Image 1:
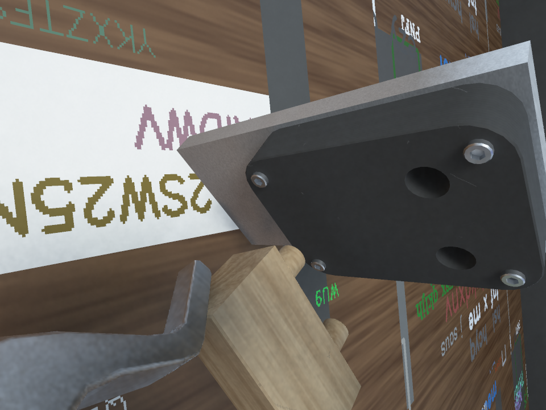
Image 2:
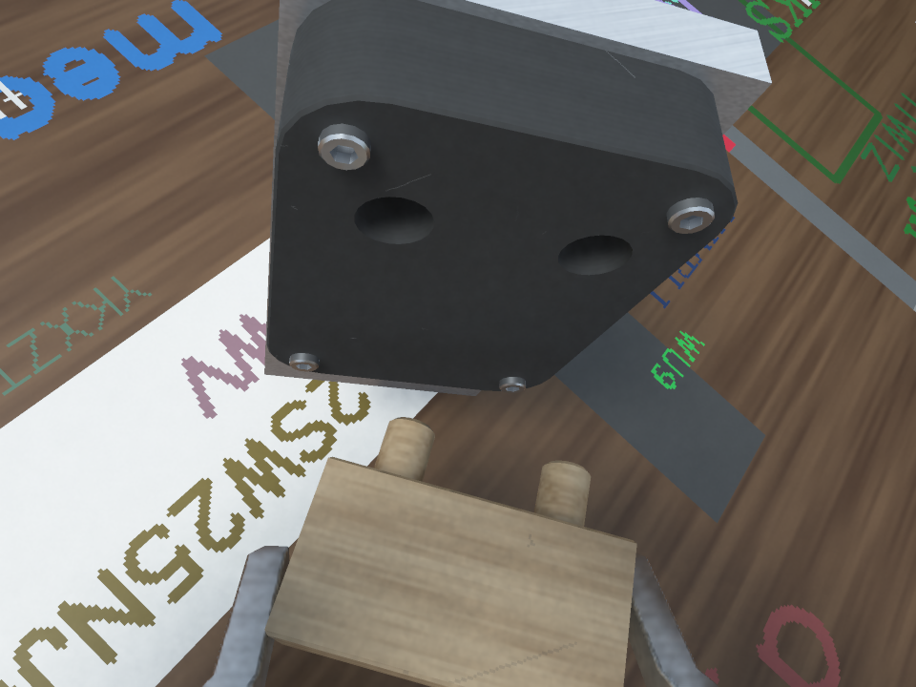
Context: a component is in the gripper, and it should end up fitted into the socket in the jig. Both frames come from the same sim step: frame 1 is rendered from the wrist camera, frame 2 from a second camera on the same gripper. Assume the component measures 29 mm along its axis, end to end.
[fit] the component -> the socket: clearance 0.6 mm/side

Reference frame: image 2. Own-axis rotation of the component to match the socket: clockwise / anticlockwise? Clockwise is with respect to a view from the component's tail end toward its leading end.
clockwise
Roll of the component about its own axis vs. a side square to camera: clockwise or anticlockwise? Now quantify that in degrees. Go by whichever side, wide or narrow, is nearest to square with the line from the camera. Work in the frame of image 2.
clockwise, 4°
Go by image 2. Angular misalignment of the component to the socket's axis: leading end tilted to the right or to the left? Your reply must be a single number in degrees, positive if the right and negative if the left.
+13
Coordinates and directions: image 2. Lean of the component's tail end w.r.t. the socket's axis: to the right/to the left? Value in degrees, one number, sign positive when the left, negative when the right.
+13
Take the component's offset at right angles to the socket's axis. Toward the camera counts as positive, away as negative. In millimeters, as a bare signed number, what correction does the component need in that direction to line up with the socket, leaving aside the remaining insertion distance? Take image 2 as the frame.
29.7
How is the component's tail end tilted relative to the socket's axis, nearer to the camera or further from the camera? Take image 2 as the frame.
nearer
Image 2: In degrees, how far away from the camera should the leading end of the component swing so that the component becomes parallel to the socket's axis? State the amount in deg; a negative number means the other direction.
-7
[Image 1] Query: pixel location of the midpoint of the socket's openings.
(442, 223)
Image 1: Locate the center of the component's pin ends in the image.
(315, 292)
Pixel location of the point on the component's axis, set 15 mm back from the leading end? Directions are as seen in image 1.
(284, 339)
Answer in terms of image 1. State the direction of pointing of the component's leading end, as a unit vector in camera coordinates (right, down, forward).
[0.52, -0.50, 0.69]
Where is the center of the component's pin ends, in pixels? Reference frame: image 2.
(489, 447)
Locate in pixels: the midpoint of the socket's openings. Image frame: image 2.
(498, 239)
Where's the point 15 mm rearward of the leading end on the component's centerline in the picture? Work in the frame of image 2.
(464, 557)
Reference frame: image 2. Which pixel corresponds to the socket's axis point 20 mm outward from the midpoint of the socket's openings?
(504, 428)
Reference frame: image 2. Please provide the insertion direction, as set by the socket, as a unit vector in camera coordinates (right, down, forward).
[0.00, -0.91, 0.42]
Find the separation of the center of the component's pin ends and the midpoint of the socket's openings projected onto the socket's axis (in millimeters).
13.7 mm
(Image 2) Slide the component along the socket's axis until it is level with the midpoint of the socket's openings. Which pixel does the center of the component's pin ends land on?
(487, 355)
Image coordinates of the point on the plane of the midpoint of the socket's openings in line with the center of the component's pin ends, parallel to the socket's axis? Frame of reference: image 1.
(335, 248)
